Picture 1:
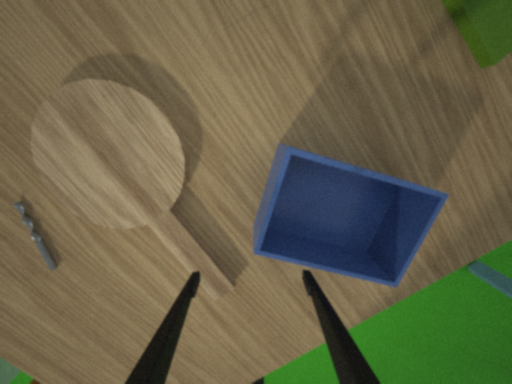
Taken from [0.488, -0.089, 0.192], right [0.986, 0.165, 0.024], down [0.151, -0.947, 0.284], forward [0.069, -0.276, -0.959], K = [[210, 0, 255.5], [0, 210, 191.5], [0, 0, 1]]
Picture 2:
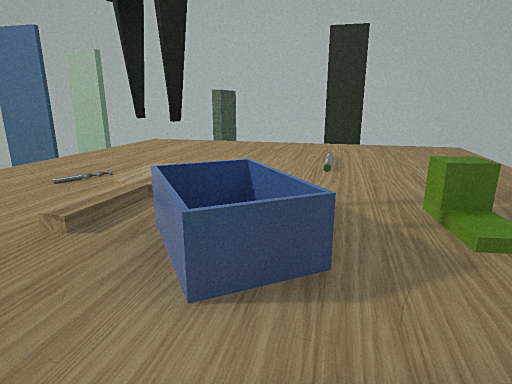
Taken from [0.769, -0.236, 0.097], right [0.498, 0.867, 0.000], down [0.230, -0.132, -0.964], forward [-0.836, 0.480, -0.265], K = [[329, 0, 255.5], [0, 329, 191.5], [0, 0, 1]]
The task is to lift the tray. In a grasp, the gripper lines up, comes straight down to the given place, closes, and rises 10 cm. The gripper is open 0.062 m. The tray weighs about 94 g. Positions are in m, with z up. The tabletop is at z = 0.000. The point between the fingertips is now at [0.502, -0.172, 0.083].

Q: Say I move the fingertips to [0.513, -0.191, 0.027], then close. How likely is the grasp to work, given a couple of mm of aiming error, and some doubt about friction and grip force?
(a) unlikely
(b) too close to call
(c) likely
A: a

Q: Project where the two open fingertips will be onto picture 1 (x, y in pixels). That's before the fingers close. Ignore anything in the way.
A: [226, 252] and [295, 251]

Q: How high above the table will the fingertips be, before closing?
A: 0.027 m
